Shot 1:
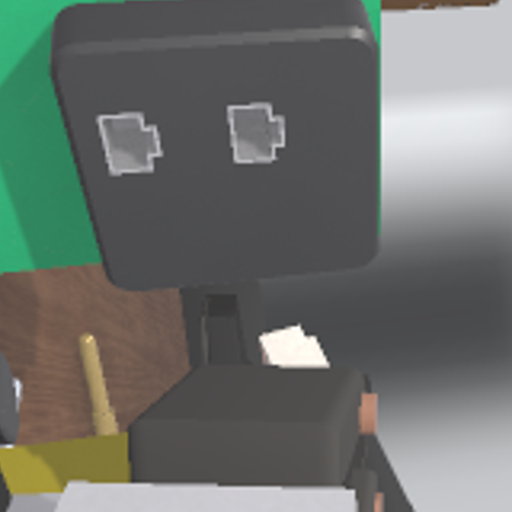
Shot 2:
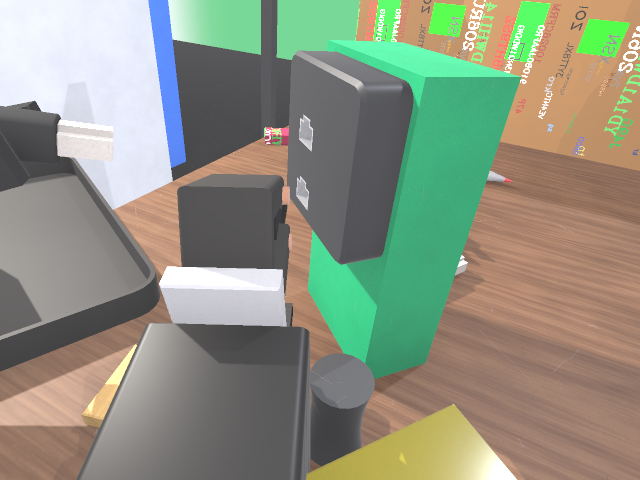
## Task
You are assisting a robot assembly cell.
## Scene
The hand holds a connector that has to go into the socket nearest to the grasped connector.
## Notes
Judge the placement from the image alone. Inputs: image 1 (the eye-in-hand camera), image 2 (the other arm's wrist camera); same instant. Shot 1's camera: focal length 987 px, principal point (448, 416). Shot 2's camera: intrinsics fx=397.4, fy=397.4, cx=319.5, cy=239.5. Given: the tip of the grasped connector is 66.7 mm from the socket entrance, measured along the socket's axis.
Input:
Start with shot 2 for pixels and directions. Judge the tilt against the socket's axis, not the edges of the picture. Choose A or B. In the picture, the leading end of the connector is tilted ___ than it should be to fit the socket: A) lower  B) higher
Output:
A

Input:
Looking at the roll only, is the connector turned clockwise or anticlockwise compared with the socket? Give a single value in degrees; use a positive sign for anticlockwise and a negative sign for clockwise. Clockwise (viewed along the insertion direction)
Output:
1

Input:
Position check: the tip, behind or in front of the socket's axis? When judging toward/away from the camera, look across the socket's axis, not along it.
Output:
behind

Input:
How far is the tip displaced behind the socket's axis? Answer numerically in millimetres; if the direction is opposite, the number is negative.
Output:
3

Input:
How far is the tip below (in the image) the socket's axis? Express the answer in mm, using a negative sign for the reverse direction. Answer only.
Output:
0
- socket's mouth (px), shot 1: (252, 134)
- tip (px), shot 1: (282, 355)
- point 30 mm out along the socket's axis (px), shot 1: (267, 225)
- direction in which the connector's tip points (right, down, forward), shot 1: [-0.41, -0.70, 0.58]
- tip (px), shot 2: (113, 145)
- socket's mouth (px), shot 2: (305, 134)
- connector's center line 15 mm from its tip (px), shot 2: (59, 139)
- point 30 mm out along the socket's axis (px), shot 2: (227, 138)
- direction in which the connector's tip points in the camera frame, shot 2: [0.89, 0.02, 0.46]
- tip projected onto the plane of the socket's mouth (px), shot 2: (303, 134)
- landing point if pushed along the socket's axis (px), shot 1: (246, 124)

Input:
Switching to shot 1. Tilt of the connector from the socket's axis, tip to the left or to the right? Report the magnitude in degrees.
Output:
left, 11°
